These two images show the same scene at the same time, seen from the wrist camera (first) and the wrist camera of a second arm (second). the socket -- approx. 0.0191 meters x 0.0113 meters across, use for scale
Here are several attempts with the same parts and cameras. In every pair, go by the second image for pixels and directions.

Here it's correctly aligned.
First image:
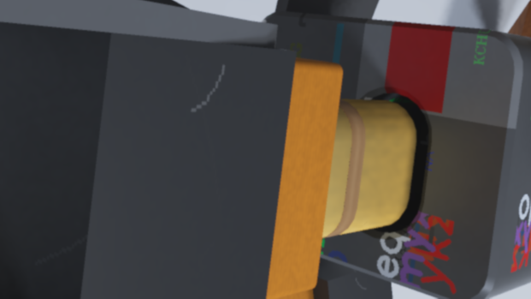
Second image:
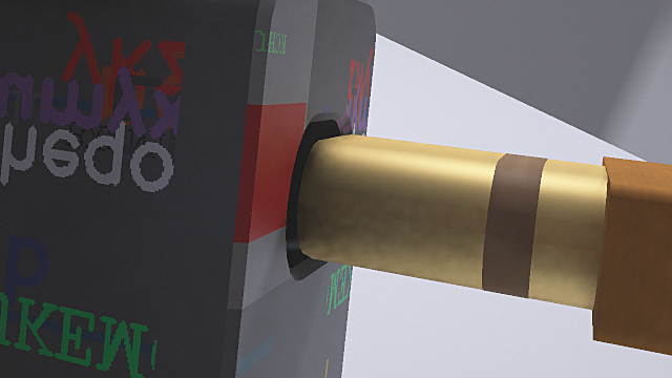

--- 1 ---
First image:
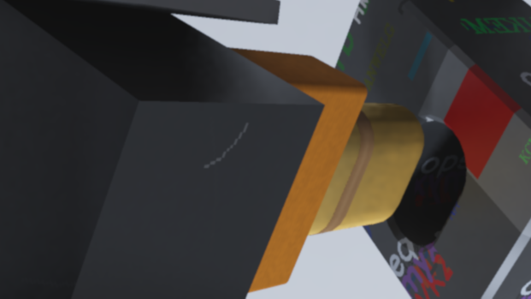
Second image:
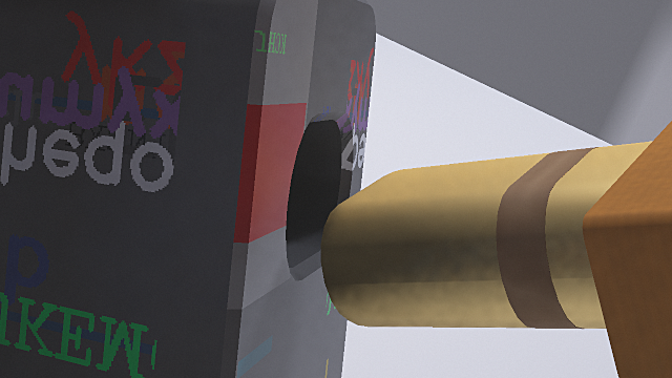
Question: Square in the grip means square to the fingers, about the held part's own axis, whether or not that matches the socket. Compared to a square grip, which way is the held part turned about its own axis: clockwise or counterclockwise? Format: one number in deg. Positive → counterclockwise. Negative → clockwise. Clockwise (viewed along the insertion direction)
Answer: -18

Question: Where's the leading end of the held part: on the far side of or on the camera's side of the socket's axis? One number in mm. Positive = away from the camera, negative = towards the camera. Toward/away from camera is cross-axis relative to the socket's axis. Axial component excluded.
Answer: -1

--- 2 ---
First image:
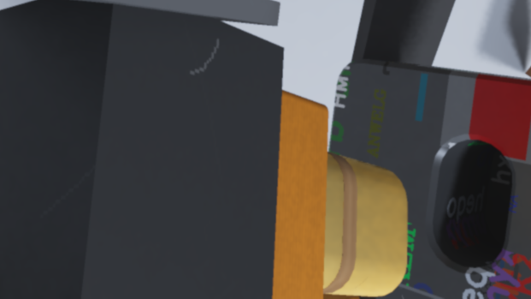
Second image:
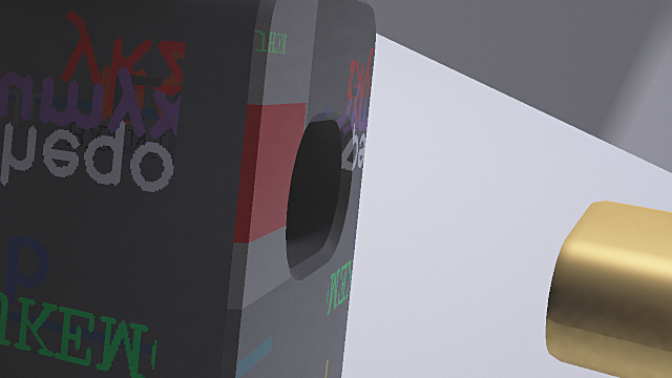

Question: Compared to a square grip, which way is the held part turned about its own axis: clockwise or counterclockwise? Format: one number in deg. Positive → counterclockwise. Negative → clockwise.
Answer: 14

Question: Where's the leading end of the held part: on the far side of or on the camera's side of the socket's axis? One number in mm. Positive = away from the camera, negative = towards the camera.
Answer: 4

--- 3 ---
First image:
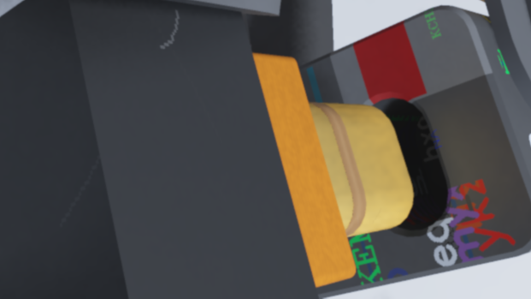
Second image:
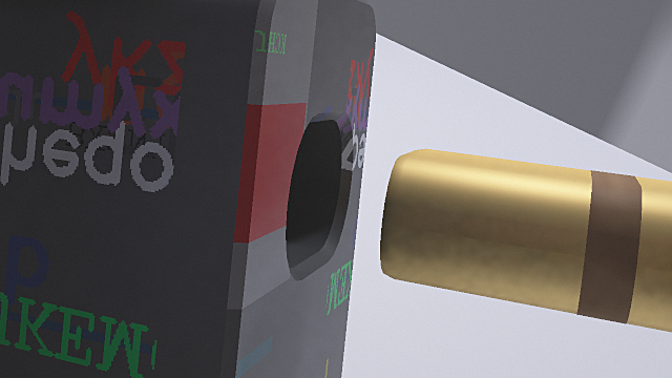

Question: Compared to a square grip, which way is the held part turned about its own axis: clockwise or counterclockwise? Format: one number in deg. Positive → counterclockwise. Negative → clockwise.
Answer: 28

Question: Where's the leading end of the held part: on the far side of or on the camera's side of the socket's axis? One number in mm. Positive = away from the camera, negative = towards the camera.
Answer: 0

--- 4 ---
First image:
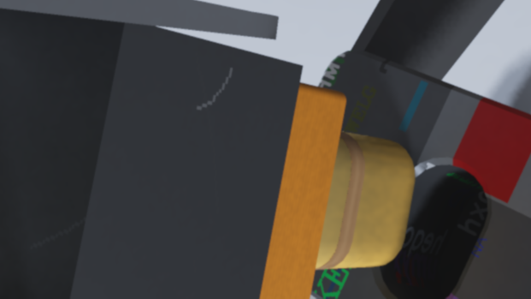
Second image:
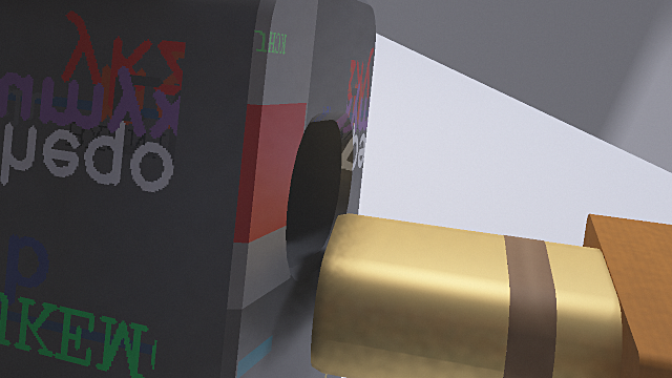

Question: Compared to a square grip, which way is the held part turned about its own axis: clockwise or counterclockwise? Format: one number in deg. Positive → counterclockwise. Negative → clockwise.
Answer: 0

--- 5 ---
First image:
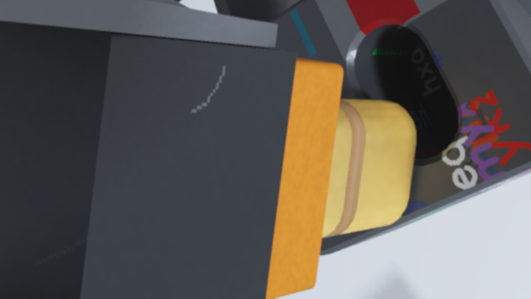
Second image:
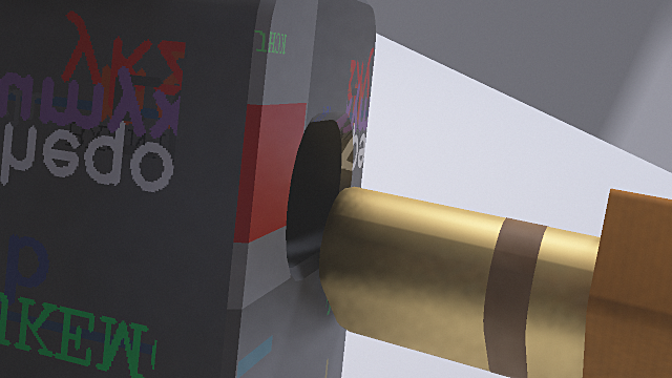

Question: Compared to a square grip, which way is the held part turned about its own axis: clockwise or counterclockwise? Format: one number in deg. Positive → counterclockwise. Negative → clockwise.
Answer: 0

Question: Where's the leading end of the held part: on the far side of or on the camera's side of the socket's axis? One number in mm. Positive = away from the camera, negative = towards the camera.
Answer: 9
